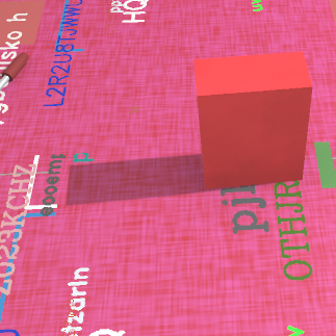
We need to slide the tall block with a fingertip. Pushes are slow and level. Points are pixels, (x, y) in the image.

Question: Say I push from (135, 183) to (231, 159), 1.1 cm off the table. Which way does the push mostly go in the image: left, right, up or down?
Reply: right

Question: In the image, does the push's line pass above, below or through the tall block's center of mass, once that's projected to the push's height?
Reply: Through it

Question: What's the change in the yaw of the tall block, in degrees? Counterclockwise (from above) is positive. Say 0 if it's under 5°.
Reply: 0
